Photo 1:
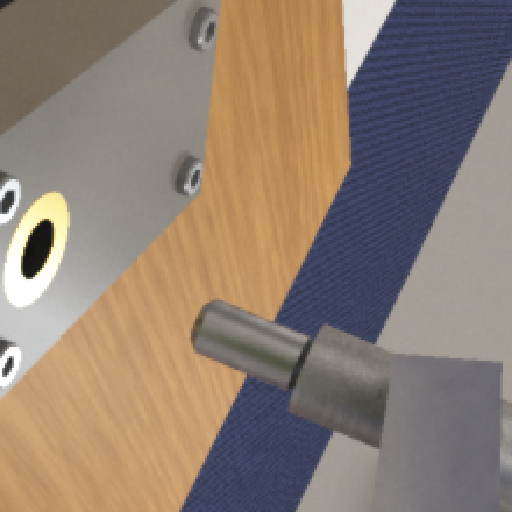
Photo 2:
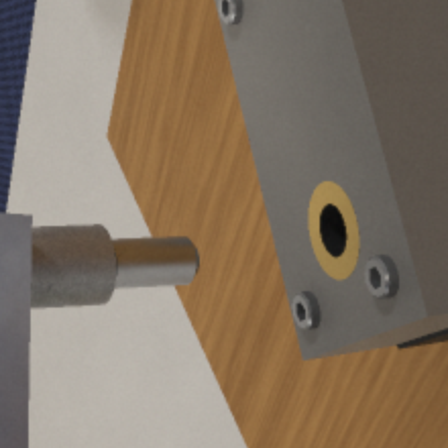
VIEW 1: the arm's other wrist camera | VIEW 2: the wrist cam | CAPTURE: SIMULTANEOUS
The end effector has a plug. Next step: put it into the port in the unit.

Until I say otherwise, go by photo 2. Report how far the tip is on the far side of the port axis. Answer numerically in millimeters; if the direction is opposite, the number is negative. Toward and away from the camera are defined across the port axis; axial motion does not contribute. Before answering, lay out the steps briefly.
Photo 2: tip at (191, 260), port at (333, 230)
Photo 1: tip at (198, 322), port at (37, 249)
Let g be the gap along the axis, d the offset away from photo 2's camera, and s the offset downward in photo 2
s ≈ 1.0 mm
In photo 2 it looks 15.4 mm out along the axis: 0.89 g + 0.46 d = 15.4
In photo 1 it looks 1.1 mm across the axis (down is positive): -0.87 d + 0.49 s = 1.1
Solving: g = 17.7 mm, d = -0.7 mm
Answer: -0.7
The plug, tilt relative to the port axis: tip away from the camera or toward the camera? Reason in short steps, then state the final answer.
If it were straight, the plug would be seen about 69° from end-on
It's seen about 63° from end-on
Its tail end leans 69 - 63 = 6° toward the camera, so its tip points away from the camera
Answer: Away
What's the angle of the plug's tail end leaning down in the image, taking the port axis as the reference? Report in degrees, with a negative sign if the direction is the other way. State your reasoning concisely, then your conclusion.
Tip at (191, 260)
10 mm back along its center line: (108, 264)
If it were straight, that would be at (106, 272)
The difference has a component of 8.4 px up in the image
At about 9.07 px/mm, that's 8.4 / 9.07 = 0.9 mm
Its tail end leans asin(0.9 / 10) = 5° that way, so its tip points down in the image
Answer: -5
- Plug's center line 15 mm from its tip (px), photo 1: (346, 384)
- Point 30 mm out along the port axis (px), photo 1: (324, 357)
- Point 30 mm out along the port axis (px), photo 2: (83, 267)
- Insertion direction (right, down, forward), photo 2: [0.98, -0.14, 0.16]
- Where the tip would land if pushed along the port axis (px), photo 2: (337, 238)
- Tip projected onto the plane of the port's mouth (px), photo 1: (31, 258)
